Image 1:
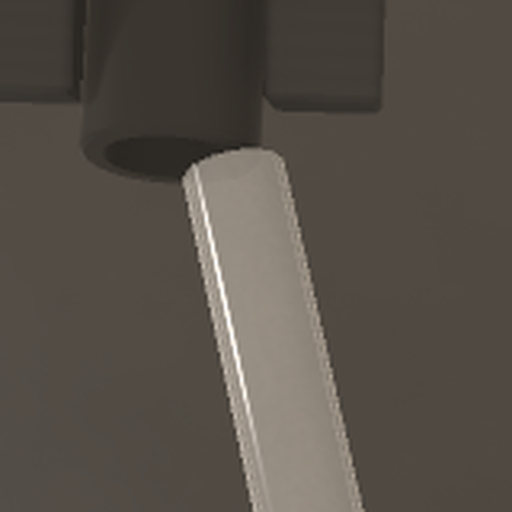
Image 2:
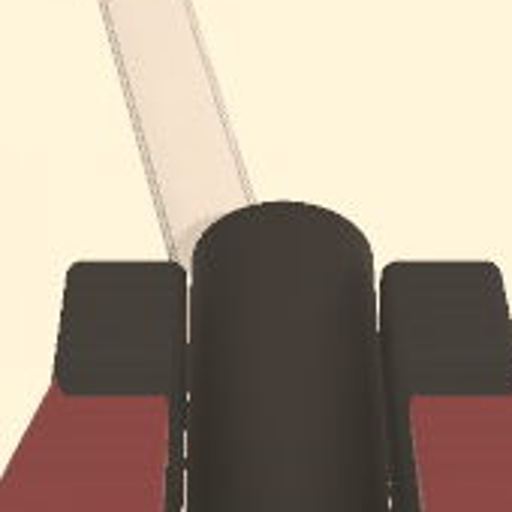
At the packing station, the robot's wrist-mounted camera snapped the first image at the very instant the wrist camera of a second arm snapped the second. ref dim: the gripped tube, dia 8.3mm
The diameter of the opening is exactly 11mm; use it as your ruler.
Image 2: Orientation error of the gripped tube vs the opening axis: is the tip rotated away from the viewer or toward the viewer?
away
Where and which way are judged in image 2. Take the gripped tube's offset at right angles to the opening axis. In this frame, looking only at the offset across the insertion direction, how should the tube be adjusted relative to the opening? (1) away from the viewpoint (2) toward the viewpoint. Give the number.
1
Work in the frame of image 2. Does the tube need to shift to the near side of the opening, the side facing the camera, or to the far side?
far
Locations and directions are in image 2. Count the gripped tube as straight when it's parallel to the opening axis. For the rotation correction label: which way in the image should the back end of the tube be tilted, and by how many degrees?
Right, 14°
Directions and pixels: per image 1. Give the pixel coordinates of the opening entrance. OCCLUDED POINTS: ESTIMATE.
x=170, y=157
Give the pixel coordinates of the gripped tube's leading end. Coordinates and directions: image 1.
x=233, y=171
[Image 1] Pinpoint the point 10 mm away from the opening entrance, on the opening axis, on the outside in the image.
x=164, y=276
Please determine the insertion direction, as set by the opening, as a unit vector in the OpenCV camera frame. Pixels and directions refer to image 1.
[0.02, -0.98, 0.18]
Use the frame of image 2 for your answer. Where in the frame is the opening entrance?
x=282, y=260
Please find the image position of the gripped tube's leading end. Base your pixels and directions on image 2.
x=217, y=244
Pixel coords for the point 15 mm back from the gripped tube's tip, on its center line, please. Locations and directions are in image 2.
x=176, y=108
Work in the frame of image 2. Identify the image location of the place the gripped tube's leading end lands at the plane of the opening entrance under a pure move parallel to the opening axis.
x=217, y=255
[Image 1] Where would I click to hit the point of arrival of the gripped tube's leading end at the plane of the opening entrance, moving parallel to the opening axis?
x=234, y=157
